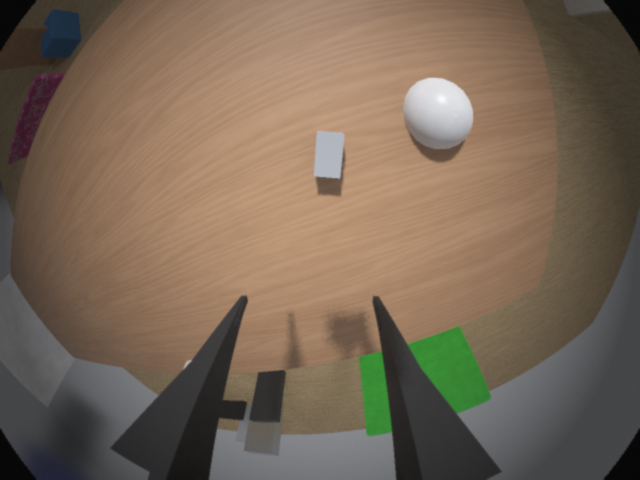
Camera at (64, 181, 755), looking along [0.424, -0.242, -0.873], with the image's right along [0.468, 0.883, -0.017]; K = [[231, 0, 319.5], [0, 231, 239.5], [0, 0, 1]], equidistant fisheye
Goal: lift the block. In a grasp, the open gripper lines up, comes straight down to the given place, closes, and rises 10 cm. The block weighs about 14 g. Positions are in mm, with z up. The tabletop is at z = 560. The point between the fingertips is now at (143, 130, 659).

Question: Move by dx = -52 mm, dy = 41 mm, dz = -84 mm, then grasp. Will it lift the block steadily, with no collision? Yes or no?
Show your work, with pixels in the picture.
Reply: Open fingertips: (281, 159) and (375, 158)
Their height above the table: 15 mm
Way in: clear.
The fingers overlap it by 7 mm from their tips.
Width at the pads: 20 mm
Once gripped, the pads press on it about 5° from head-on.
Weight: about 14 g
Center of mass: (328, 153), 3 mm horizontally from the middle of where it's gripped
The pads can hold that.
Answer: Yes
